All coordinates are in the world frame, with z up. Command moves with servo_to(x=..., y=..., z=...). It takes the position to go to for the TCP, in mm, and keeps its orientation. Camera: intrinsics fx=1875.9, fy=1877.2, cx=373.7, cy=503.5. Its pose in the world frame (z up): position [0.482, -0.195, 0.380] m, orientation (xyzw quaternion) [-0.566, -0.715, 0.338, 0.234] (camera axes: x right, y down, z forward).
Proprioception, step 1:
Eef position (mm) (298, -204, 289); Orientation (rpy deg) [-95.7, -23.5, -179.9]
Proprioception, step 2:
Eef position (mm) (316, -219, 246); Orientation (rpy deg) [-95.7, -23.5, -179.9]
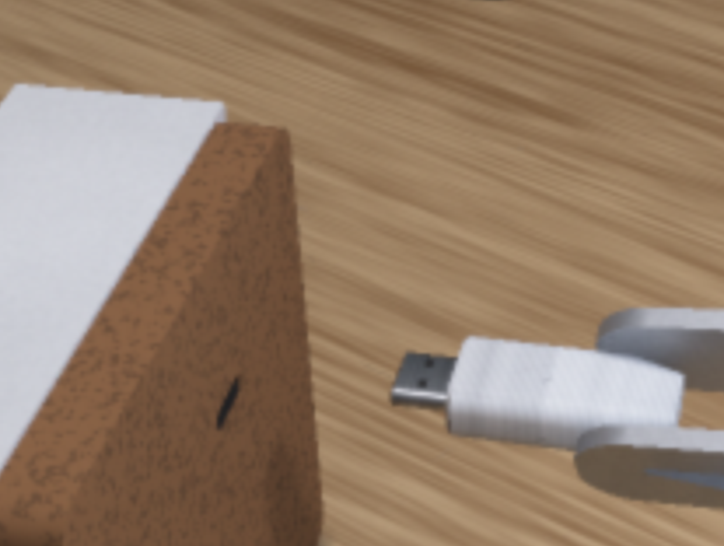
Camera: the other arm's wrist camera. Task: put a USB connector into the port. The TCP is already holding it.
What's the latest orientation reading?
[-95.7, -23.5, -179.9]

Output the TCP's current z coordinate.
246 mm

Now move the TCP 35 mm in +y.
servo_to(x=316, y=-184, z=246)

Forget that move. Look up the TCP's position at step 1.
(298, -204, 289)
